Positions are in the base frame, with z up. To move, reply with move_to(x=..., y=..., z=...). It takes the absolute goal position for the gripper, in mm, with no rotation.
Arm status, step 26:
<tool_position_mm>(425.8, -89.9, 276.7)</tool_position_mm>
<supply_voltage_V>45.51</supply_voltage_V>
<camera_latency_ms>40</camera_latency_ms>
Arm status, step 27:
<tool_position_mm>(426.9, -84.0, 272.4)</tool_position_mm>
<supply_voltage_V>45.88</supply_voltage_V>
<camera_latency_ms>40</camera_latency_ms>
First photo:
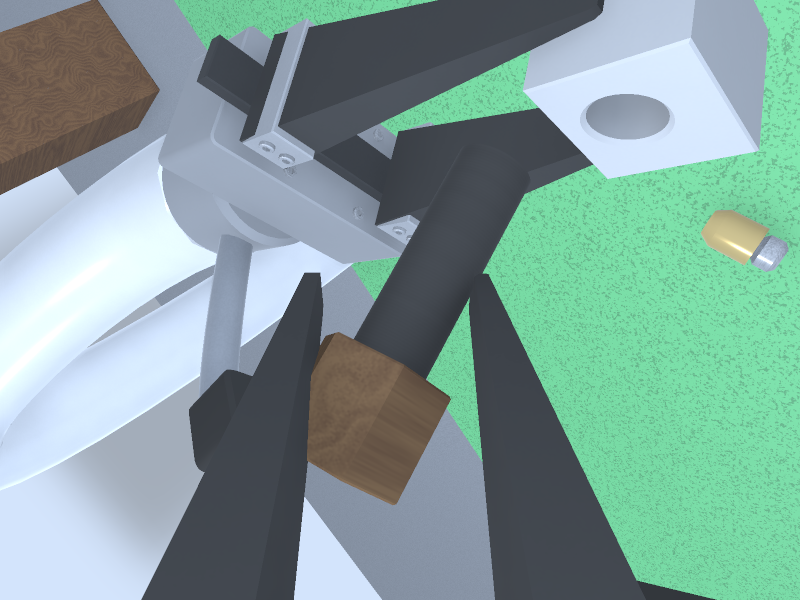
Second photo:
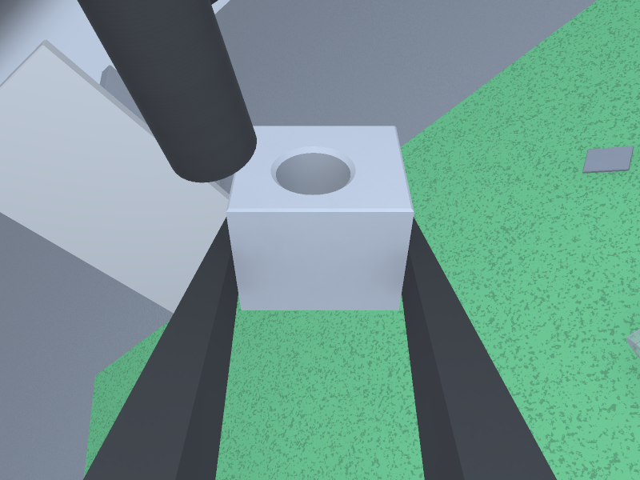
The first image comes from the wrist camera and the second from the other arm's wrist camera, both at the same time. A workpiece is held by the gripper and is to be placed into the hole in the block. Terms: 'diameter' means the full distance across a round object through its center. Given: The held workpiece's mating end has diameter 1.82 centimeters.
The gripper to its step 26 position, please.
move_to(x=425.8, y=-89.9, z=276.7)
